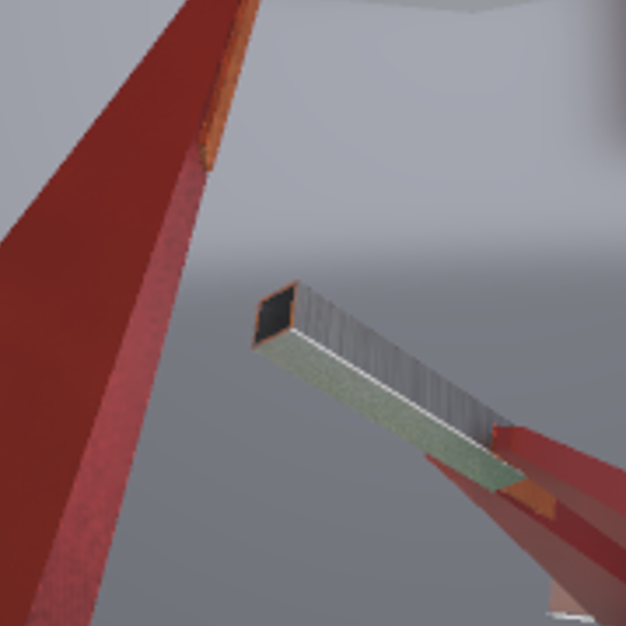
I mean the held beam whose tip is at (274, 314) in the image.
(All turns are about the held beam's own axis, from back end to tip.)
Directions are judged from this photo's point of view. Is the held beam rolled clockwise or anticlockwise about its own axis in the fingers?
anticlockwise
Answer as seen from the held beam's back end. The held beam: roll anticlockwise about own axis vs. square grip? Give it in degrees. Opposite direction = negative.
-17
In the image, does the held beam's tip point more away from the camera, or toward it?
toward
